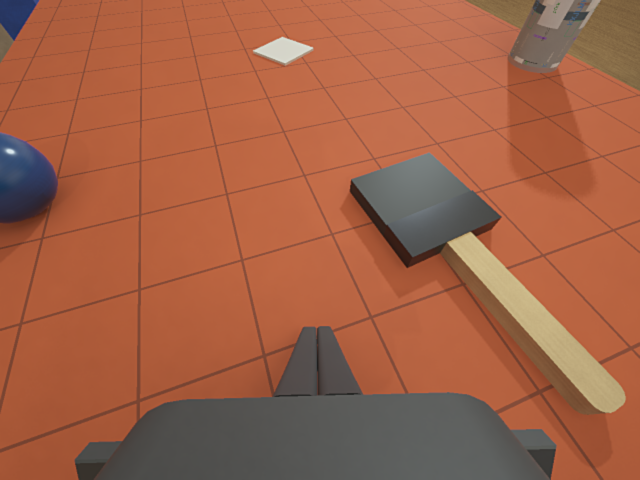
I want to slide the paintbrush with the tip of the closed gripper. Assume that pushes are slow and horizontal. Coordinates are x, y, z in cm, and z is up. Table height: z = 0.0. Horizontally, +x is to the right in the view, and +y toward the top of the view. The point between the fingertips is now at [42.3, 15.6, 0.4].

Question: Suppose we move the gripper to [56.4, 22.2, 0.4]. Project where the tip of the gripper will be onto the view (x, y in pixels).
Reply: [537, 229]

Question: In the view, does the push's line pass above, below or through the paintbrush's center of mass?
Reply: Below it

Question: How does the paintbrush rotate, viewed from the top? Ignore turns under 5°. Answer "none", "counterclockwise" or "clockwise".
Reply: counterclockwise
